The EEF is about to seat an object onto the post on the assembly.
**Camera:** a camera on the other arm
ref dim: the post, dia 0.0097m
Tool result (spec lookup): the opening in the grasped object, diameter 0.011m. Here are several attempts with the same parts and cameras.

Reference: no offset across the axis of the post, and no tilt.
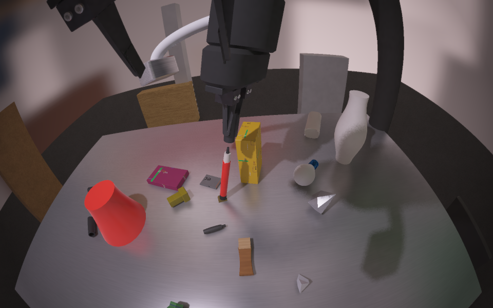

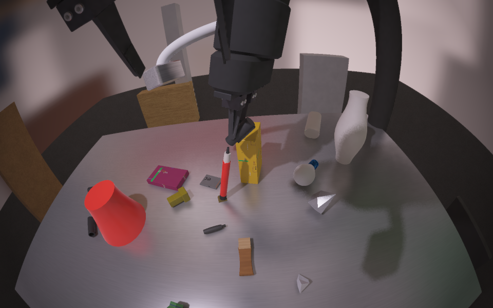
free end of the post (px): (228, 147)
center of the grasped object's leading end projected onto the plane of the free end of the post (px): (228, 146)

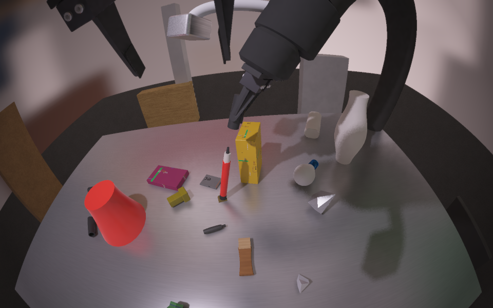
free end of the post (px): (228, 147)
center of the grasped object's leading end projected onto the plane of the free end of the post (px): (230, 148)

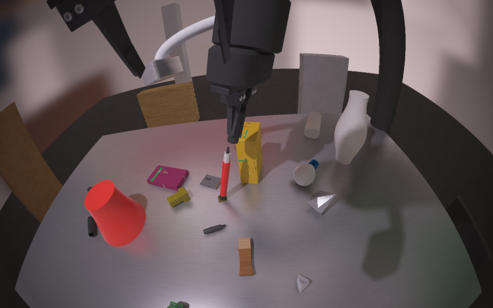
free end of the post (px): (228, 147)
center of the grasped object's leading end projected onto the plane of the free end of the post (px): (231, 148)

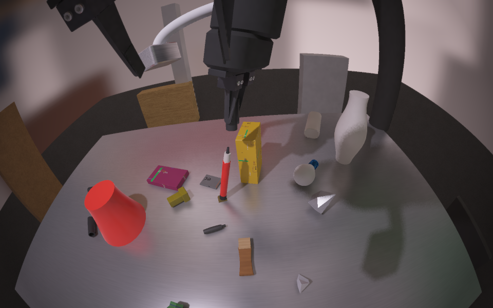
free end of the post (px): (228, 147)
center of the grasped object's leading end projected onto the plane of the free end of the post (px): (229, 147)

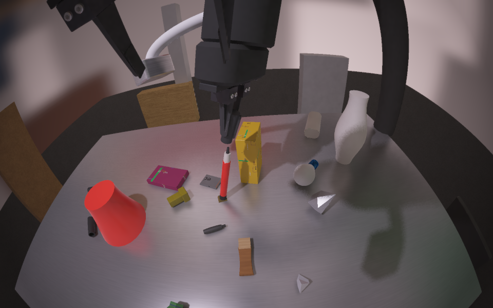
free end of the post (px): (228, 147)
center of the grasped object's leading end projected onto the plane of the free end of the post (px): (225, 150)
